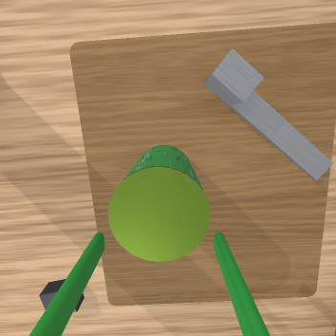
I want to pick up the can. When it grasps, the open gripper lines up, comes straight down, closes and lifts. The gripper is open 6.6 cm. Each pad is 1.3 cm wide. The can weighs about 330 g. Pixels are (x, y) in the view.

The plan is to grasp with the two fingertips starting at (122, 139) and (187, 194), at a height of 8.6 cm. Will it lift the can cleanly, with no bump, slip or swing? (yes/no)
no
